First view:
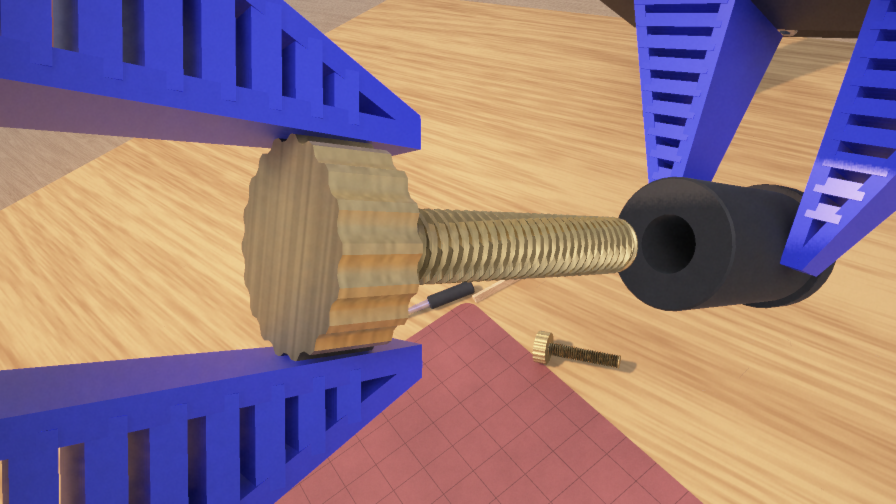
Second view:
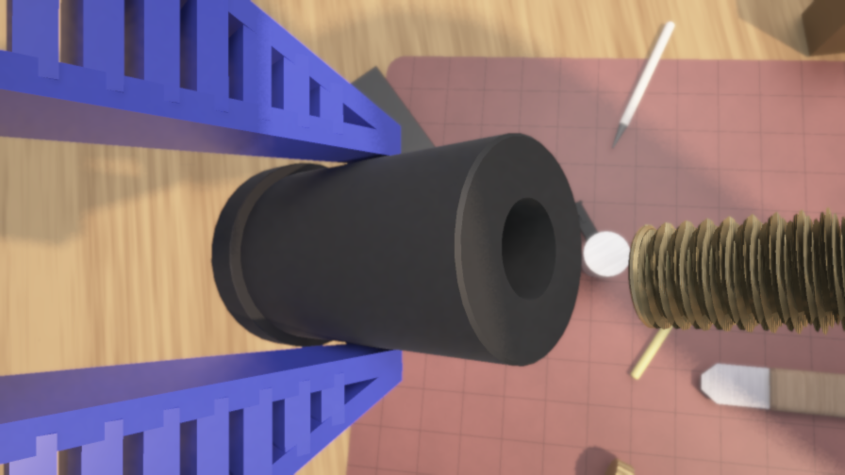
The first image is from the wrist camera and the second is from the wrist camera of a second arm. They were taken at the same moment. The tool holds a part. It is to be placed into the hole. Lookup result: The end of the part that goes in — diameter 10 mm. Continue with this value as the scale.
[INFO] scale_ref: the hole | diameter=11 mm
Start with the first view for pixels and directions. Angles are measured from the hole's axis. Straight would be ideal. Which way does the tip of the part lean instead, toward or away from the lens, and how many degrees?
Away from the lens, 2°

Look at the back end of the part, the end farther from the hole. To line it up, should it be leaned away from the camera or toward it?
Away

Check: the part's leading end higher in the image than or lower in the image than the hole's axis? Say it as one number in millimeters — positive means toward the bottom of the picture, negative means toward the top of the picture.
+0.4

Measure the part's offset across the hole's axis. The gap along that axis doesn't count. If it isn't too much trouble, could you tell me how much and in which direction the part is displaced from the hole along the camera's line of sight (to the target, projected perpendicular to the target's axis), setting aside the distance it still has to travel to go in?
3.1 mm away from the camera

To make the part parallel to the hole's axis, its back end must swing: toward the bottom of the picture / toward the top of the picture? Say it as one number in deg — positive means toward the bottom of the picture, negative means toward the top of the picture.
-1
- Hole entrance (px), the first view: (667, 244)
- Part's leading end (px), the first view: (614, 245)
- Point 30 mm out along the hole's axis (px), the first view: (558, 241)
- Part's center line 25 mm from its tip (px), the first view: (516, 246)
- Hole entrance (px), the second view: (530, 248)
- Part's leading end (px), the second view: (646, 276)
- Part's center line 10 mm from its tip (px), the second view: (769, 272)
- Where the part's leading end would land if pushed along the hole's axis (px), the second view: (537, 275)
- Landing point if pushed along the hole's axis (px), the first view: (652, 245)

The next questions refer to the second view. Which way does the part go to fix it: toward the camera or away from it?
Toward the camera, 1.3 mm.

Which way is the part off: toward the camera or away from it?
Away from the camera, 1.3 mm.
